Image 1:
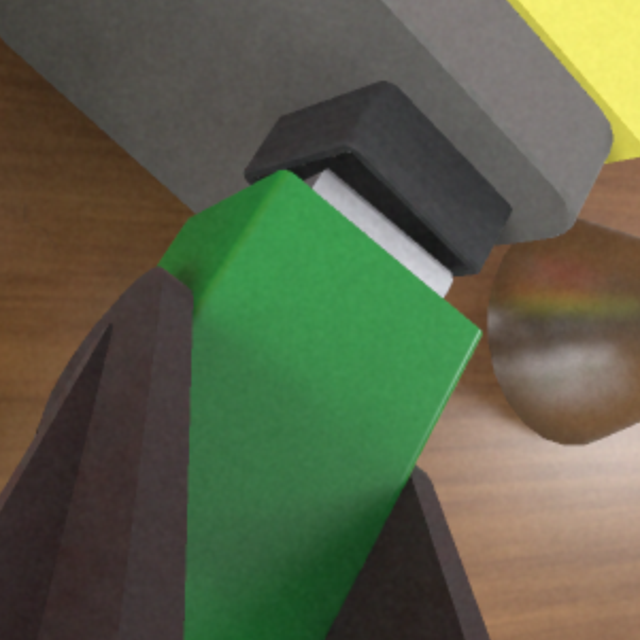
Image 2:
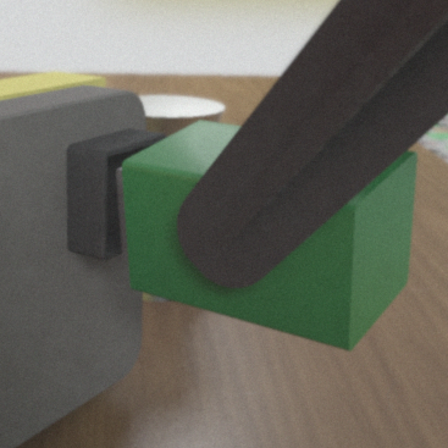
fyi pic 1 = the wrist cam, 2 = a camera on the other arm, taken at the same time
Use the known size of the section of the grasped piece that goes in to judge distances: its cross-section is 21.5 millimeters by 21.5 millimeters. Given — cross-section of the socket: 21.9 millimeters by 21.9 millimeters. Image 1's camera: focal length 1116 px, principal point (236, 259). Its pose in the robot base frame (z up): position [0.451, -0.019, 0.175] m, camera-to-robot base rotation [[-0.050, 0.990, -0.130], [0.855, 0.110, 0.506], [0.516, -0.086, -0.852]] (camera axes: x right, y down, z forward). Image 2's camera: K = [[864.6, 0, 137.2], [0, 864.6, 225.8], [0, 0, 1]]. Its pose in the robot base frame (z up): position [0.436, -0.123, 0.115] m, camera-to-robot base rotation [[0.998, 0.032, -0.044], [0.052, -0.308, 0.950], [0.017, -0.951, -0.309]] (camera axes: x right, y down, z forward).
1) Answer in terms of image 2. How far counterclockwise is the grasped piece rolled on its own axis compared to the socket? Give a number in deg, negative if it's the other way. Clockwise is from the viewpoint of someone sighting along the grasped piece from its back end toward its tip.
8
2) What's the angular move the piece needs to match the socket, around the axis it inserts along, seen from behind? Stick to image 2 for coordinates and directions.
8 degrees clockwise
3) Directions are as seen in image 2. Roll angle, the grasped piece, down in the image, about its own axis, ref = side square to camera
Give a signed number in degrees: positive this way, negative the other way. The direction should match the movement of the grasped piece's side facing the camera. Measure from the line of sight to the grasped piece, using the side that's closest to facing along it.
27
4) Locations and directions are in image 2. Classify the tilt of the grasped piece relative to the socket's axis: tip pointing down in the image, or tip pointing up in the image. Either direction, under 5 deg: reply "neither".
neither
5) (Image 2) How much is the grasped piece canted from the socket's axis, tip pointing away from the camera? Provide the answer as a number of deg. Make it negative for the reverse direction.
0
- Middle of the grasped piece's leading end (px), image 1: (347, 237)
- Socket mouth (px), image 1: (355, 222)
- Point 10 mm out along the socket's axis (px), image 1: (319, 283)
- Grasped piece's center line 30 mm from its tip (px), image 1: (231, 431)
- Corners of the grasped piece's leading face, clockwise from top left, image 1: (253, 205), (328, 168), (450, 272), (364, 295)
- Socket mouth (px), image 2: (136, 196)
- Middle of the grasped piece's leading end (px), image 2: (145, 197)
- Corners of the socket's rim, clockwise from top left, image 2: (108, 158), (164, 141), (162, 229), (107, 253)
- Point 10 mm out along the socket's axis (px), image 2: (173, 203)
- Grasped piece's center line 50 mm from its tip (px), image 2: (354, 242)
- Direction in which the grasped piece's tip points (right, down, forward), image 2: [-0.82, -0.19, 0.55]
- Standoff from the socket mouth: 2.3 mm
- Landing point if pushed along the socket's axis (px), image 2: (137, 196)
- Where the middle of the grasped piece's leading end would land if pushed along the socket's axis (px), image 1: (355, 223)
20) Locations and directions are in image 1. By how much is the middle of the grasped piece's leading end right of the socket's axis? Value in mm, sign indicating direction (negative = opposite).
0.1
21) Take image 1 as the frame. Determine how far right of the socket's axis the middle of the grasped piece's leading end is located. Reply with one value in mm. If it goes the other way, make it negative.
0.1
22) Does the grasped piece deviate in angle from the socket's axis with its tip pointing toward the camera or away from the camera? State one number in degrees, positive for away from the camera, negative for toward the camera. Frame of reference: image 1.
0
